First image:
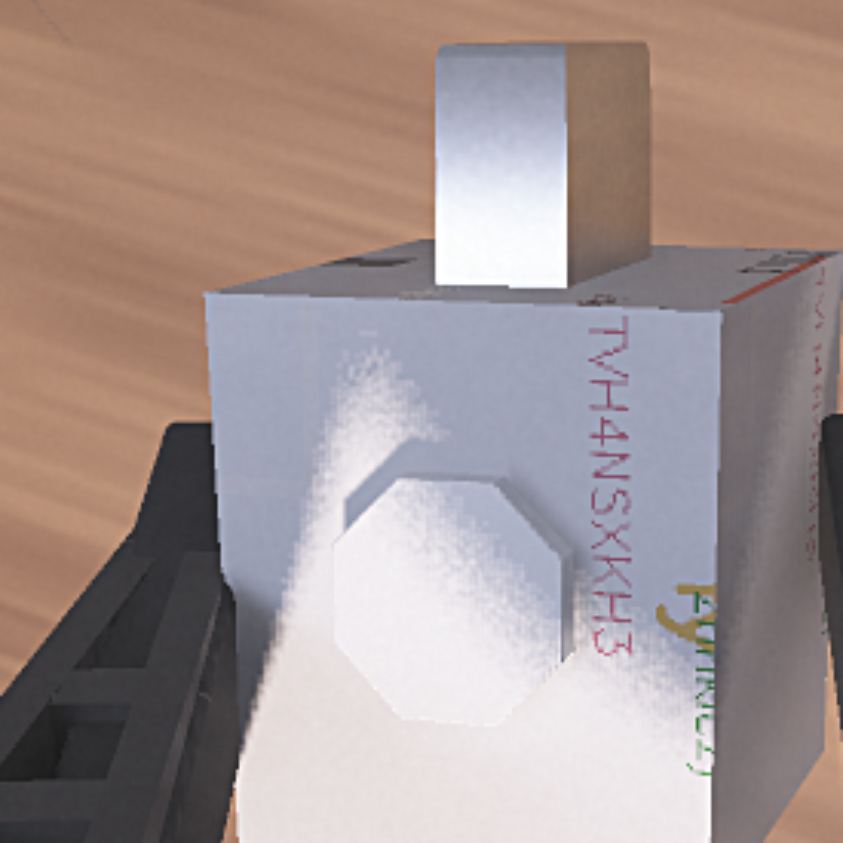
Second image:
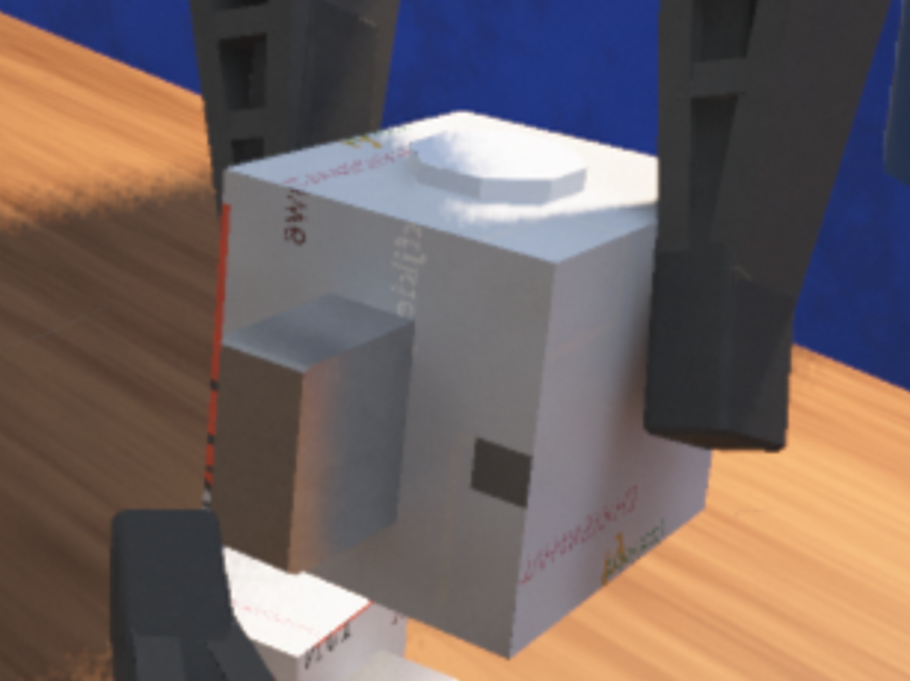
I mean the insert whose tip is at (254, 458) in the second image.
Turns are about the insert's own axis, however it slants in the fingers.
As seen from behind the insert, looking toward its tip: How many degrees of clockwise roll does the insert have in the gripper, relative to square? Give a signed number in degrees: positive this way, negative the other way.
-17
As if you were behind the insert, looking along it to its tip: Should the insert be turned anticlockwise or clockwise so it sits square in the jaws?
Clockwise
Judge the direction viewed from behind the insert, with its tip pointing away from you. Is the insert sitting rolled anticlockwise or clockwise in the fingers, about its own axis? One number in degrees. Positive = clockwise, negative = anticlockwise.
-17
